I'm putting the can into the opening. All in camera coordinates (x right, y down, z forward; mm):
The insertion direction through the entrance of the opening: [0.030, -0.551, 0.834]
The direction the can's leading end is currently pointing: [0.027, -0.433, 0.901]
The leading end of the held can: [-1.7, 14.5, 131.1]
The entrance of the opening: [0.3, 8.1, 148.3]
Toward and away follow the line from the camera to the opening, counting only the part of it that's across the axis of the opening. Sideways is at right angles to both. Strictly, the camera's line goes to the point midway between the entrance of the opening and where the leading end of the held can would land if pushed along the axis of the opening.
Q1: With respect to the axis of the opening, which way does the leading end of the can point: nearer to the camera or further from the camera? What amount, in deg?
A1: 8 degrees further
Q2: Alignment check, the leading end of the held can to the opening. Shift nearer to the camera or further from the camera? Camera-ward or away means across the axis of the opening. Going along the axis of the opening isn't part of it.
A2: Further
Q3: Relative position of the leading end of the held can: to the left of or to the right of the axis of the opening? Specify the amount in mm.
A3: 1.7 mm left
